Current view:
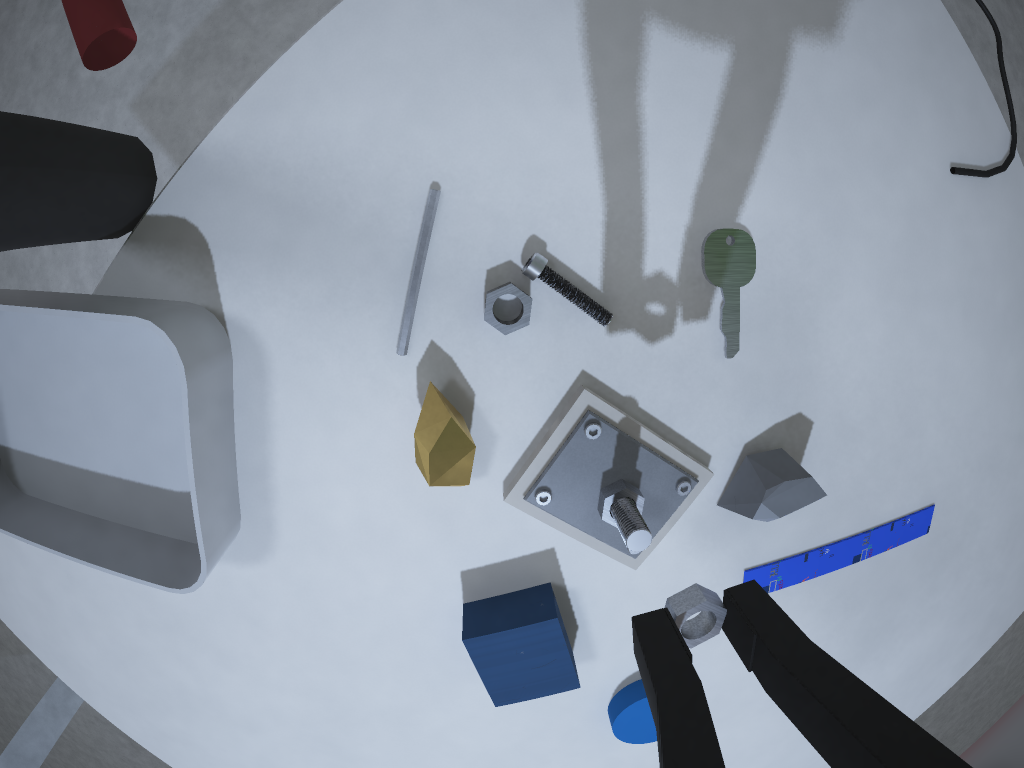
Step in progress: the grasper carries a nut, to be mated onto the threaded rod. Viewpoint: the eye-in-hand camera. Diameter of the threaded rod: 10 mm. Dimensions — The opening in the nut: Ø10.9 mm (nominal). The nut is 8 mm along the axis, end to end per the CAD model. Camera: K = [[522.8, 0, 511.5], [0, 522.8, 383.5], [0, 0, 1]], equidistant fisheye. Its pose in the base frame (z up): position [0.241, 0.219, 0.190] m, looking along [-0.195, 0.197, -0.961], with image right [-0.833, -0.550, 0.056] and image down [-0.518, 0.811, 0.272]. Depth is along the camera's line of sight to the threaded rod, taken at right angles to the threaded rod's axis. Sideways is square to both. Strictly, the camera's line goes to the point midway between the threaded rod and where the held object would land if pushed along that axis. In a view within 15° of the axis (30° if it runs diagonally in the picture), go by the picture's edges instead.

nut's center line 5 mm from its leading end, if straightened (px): (693, 617)
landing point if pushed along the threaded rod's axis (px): (652, 541)
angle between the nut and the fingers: 0.0°
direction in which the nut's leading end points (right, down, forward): [-0.09, -0.27, 0.96]
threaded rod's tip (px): (639, 541)
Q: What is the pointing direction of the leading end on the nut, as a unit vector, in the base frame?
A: [0.03, 0.02, -1.00]
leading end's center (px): (688, 607)
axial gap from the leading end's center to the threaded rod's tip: 37 mm
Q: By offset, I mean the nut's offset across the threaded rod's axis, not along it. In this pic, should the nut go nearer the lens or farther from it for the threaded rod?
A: Nearer
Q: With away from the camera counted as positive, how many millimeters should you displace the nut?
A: -3 mm
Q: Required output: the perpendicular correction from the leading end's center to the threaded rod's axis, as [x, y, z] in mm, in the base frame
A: [4.6, 2.4, 0.0]
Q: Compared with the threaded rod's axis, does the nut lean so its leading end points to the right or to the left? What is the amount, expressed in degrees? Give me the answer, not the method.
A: left, 1.7°
